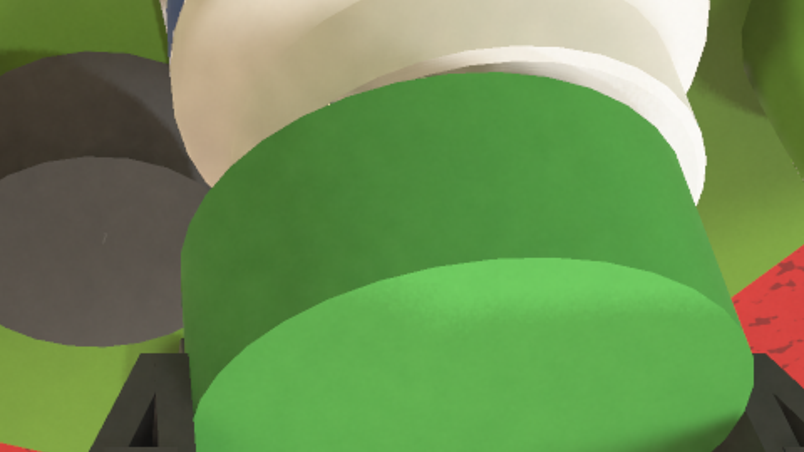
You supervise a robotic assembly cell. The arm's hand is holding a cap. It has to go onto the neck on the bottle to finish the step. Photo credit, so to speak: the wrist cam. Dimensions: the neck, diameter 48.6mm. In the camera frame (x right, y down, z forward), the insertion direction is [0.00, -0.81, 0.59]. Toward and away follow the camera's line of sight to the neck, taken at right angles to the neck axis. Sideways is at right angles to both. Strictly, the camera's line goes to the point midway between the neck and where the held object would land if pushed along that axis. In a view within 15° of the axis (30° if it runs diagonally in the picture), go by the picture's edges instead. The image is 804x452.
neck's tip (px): (465, 227)
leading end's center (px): (424, 256)
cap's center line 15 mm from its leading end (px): (448, 370)
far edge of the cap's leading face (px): (456, 384)
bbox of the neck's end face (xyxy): [248, 62, 698, 353]
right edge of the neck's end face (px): (698, 175)
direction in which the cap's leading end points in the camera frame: [0.00, -0.81, 0.59]
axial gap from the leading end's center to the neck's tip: 2 mm
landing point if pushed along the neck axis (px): (421, 238)
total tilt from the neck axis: 0°
